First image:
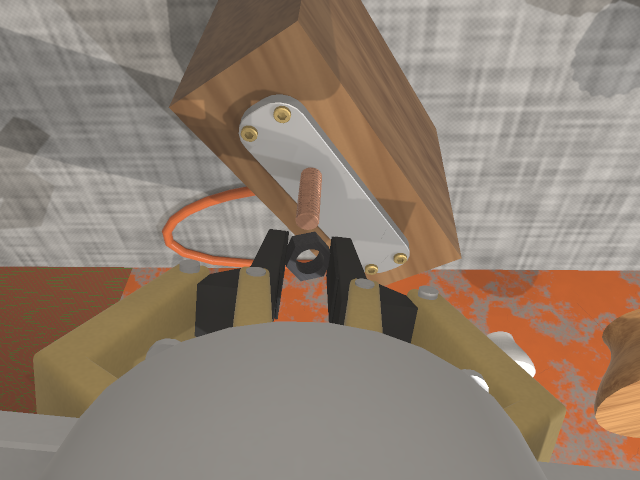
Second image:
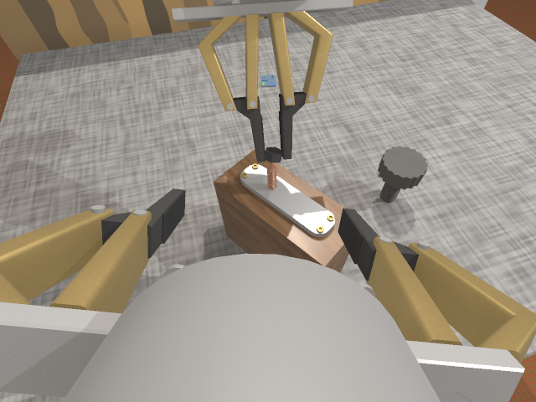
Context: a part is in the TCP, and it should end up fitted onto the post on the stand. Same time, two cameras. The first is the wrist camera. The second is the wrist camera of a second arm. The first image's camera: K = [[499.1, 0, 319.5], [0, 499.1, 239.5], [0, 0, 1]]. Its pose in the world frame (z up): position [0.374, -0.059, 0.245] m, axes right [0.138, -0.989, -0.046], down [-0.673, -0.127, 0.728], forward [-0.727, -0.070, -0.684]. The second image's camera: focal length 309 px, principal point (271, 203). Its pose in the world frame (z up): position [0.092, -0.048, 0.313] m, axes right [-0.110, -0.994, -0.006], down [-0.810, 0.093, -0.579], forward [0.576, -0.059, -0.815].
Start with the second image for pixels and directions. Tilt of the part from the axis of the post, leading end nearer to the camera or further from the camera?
nearer
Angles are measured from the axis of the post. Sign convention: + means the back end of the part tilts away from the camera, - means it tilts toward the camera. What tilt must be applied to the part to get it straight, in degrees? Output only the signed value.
-20
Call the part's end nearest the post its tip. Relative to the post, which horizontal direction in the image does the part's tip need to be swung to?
Right
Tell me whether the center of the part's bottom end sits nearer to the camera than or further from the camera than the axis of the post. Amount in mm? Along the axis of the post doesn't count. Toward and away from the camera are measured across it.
nearer, 1.2 mm
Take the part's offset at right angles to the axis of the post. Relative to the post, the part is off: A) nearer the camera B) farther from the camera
A
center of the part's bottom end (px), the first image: (305, 250)
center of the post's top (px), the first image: (307, 222)
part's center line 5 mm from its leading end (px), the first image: (308, 258)
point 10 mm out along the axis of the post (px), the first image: (305, 244)
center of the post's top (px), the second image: (272, 167)
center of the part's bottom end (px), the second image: (272, 158)
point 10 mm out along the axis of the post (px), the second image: (272, 159)
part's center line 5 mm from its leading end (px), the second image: (273, 153)
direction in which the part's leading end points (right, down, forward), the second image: [-0.18, 0.81, 0.56]
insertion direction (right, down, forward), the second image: [0.01, 0.58, 0.82]
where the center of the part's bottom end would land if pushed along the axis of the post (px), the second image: (272, 169)
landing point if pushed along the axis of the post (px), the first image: (308, 224)
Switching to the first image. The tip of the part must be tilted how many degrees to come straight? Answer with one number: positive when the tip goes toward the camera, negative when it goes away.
+18°
